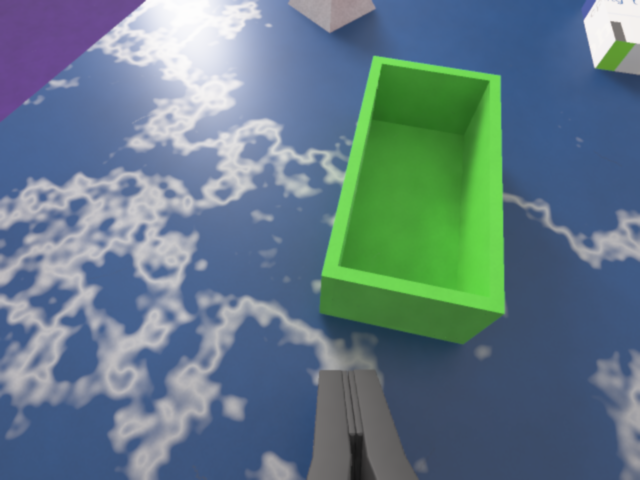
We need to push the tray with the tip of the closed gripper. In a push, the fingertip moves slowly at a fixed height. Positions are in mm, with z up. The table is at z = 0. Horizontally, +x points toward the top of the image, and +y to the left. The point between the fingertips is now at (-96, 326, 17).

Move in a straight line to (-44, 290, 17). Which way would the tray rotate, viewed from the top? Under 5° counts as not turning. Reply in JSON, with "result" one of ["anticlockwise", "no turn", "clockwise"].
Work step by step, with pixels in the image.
The push goes from (346, 403) to (444, 245).
In the image, it goes mostly up.
The center of mass is at (412, 193). Projected to the push's height, it's at (414, 187).
The push's line passes right of the center of mass.
Pushing up, right of the center of mass, turns it counterclockwise.
Answer: {"result": "anticlockwise"}
